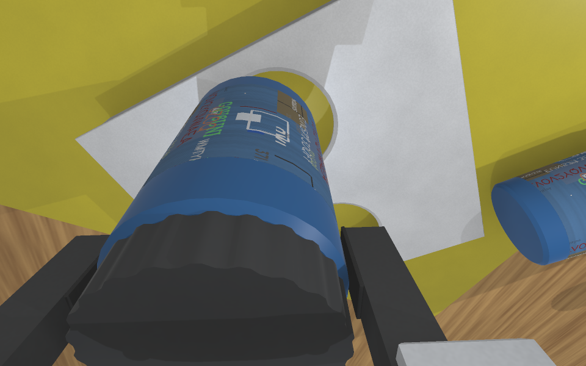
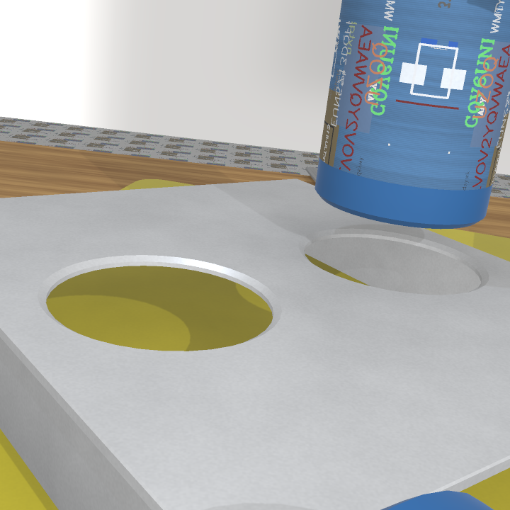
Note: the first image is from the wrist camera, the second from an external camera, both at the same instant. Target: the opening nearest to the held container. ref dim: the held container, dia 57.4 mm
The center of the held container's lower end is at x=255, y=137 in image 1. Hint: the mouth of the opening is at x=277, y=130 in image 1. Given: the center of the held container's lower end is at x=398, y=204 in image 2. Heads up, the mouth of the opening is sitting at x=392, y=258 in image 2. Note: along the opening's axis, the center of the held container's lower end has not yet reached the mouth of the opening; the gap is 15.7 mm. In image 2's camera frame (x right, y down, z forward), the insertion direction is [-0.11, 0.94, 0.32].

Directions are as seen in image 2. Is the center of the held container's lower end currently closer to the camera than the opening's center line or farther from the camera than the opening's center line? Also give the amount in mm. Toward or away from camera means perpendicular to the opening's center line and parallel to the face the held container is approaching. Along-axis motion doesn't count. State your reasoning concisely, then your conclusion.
Image 2: leading end at x=398, y=204, opening at x=392, y=258
Image 1: leading end at x=255, y=137, opening at x=277, y=130
Let g be the gap along the axis, d the offset away from image 2's camera, and s the offset to the right in image 2
s ≈ -1.4 mm
In image 2 it looks 18.2 mm out along the axis: 0.95 g + 0.3 d = 18.2
In image 1 it looks -10.4 mm across the axis (right is positive): -0.93 d + 0.37 s = -10.4
Solving: g = 15.8 mm, d = 10.6 mm
Answer: Farther, 10.6 mm

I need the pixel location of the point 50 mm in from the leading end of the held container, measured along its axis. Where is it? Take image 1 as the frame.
x=243, y=204

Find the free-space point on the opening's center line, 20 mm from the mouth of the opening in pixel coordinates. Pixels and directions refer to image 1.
x=277, y=148

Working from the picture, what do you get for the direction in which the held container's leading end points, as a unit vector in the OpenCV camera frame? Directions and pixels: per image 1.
[-0.03, -0.57, 0.82]

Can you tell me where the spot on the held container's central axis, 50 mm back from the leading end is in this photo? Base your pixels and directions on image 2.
x=425, y=52

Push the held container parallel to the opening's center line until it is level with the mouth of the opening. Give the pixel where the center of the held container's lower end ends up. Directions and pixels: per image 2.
x=390, y=248

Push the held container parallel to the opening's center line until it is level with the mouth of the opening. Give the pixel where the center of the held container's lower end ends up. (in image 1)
x=257, y=124

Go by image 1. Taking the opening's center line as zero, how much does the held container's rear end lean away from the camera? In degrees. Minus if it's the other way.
0
